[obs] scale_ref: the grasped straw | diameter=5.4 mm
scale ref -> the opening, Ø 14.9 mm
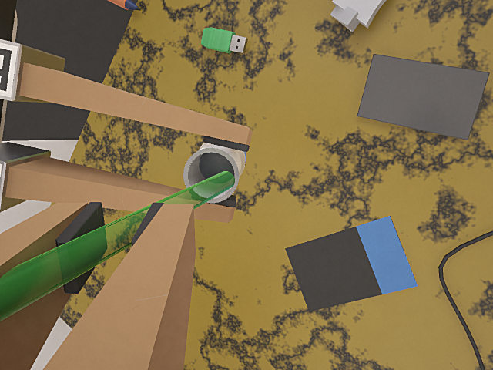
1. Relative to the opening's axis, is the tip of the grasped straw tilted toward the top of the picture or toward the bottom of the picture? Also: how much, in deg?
up, 3°

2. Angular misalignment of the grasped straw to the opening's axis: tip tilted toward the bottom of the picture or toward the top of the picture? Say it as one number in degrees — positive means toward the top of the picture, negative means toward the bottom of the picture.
3

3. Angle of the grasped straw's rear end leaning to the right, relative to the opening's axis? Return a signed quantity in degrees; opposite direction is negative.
-19

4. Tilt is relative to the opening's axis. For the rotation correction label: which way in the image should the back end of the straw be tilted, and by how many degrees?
Right, 19°

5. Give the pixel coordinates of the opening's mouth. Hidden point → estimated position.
(211, 175)

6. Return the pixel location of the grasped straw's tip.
(226, 180)

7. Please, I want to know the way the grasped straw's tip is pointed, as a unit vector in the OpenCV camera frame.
[0.33, -0.20, 0.92]

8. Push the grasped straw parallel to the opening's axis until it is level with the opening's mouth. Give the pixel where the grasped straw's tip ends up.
(228, 175)

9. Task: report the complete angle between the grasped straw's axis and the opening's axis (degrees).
19°
